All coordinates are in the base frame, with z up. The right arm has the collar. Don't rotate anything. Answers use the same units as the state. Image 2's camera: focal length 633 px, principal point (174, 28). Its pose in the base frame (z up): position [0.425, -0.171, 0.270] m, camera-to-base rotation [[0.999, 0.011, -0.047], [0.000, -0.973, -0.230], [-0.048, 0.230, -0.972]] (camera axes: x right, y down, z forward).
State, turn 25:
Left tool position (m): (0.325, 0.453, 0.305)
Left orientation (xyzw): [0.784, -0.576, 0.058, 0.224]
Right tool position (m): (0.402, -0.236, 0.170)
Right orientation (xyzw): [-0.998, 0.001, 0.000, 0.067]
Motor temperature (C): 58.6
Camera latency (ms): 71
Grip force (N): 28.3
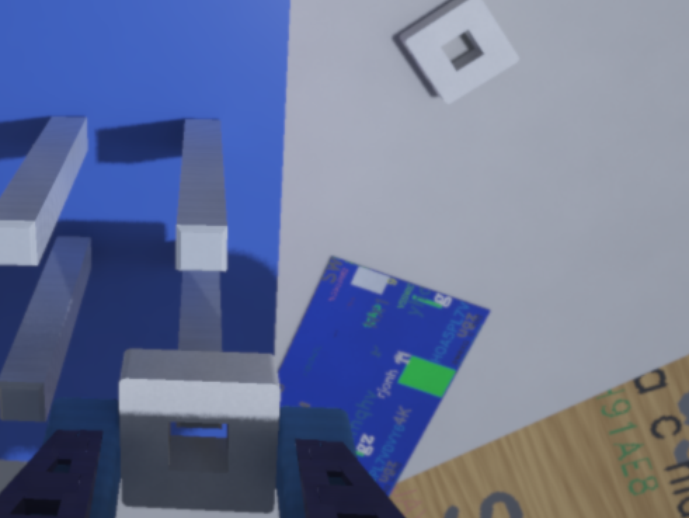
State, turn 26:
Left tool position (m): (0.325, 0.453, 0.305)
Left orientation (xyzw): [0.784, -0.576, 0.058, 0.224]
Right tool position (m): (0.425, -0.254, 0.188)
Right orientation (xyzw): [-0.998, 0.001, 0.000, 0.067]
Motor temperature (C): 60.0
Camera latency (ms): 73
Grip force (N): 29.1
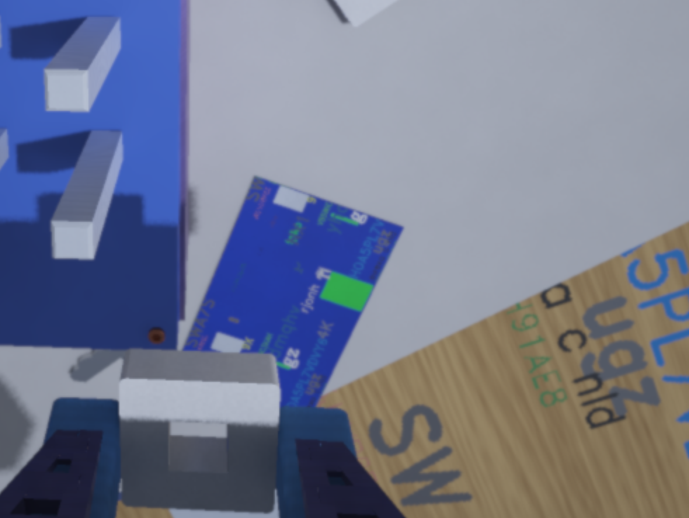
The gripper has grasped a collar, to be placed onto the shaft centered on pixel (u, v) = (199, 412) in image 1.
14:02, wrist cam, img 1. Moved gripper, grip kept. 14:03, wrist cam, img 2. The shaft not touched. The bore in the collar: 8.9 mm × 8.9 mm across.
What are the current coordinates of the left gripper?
(0.325, 0.453, 0.305)
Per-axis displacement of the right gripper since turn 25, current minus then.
(0.023, -0.018, 0.018)
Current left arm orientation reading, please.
[0.784, -0.576, 0.058, 0.224]
